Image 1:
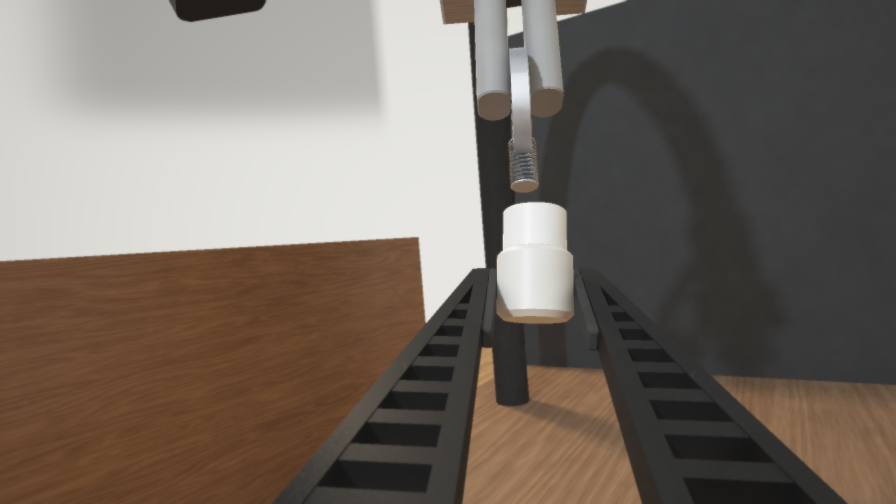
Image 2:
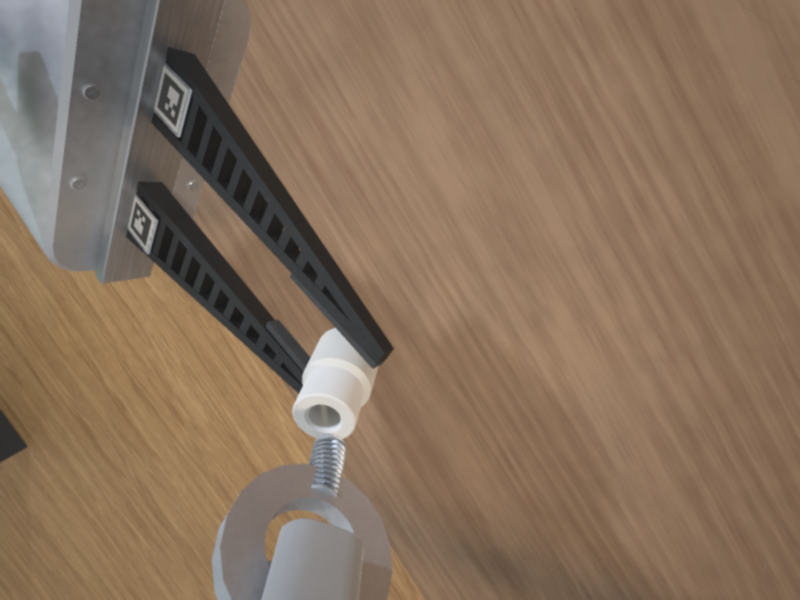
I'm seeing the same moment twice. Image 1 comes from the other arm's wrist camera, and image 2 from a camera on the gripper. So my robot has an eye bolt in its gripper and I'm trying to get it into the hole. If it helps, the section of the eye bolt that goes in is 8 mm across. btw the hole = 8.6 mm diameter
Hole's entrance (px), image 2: (323, 418)
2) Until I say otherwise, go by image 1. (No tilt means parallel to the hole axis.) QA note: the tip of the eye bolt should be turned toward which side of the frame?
Left
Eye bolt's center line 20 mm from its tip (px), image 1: (521, 124)
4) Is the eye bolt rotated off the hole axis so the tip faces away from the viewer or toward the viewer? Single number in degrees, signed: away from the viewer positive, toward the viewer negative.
-5
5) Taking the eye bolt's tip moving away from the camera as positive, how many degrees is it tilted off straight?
-5°
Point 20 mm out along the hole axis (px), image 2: (297, 487)
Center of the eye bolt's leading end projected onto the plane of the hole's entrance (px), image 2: (339, 419)
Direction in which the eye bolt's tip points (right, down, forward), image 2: [0.03, -0.52, 0.86]
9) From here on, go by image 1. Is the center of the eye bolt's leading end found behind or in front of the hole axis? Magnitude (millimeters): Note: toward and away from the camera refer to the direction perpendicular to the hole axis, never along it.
3.3 mm behind
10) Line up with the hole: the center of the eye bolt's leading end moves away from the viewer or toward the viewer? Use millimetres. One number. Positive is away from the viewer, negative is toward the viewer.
-3.3
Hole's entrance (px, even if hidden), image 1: (534, 211)
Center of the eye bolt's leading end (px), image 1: (524, 186)
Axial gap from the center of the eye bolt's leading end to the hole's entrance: 8.3 mm
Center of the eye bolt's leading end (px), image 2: (330, 444)
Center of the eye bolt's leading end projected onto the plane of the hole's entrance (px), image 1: (524, 215)
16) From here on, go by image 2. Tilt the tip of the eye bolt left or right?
Right
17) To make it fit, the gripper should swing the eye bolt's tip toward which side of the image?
Right
